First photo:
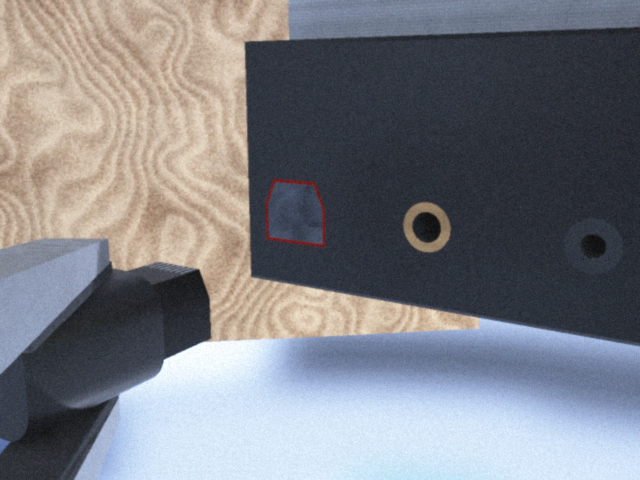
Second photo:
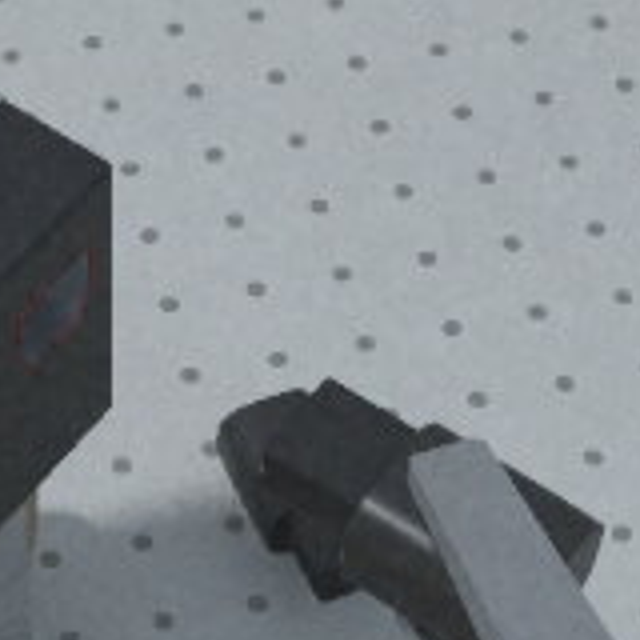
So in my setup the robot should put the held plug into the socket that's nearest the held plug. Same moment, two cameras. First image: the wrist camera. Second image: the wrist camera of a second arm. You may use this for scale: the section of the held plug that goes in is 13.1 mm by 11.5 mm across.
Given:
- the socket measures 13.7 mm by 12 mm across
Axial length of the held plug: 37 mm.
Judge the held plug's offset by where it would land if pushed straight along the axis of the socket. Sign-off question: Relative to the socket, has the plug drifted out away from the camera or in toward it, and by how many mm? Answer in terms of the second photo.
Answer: In toward the camera, 8 mm
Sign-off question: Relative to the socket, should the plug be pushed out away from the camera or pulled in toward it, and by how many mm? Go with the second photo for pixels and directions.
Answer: Out away from the camera, 8 mm
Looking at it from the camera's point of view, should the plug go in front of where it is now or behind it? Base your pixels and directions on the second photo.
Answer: behind
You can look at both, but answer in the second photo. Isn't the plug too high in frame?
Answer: Yes
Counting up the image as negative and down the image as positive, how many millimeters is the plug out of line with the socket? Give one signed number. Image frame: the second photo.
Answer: -2 mm
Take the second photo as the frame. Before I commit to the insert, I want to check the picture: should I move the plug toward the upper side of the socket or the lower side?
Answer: Move it toward the lower side in the picture.
